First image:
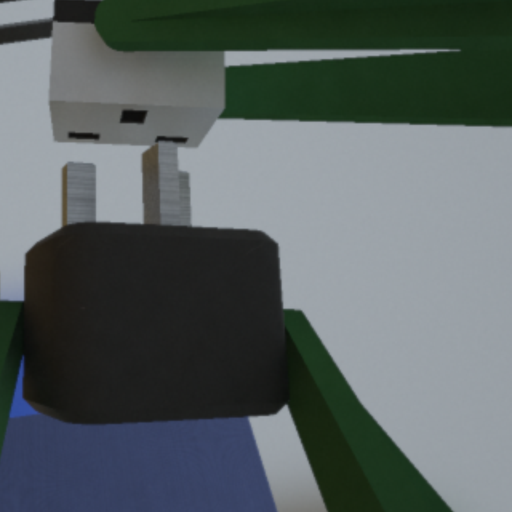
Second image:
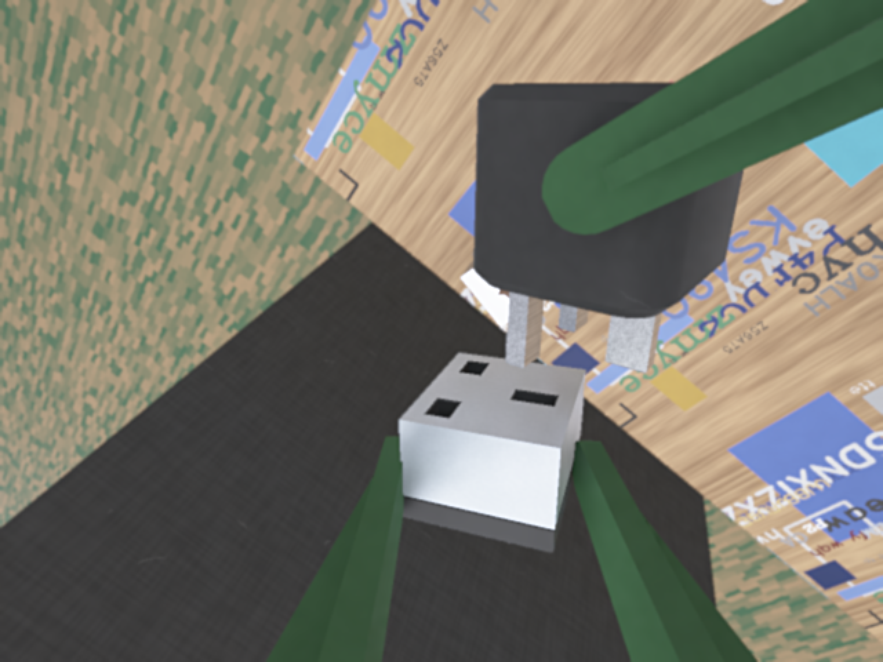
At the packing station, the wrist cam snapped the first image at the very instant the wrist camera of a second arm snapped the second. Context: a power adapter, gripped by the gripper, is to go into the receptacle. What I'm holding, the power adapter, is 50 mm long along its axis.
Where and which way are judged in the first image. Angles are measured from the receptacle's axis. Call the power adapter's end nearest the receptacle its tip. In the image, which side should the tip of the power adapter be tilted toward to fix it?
Right
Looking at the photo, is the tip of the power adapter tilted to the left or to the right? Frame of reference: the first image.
To the left.
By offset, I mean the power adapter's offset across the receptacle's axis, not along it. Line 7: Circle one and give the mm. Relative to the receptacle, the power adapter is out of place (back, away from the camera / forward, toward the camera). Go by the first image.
Forward, toward the camera, 18.6 mm
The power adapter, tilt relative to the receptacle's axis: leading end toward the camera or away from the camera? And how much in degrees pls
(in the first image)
1.3° away
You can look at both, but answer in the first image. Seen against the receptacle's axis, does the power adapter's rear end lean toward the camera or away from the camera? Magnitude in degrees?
1.3° toward
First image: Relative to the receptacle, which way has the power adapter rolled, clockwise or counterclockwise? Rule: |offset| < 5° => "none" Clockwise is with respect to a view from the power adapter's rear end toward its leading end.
Clockwise
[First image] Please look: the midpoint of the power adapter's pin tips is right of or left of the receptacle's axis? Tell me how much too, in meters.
0.0030 m right
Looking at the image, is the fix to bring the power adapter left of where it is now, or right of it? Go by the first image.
The fix is to bring it left.
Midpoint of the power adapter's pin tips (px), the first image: [143, 156]
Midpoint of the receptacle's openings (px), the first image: [130, 126]
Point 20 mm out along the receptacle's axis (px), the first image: [128, 209]
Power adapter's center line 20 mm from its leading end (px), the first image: [146, 253]
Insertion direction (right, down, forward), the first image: [0.04, -0.98, 0.20]
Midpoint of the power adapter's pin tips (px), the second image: [592, 354]
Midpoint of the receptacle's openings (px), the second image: [500, 392]
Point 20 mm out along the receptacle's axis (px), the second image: [503, 306]
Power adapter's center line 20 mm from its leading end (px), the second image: [603, 257]
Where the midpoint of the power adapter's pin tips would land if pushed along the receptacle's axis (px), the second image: [587, 409]
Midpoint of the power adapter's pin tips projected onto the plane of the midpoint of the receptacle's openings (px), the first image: [145, 100]
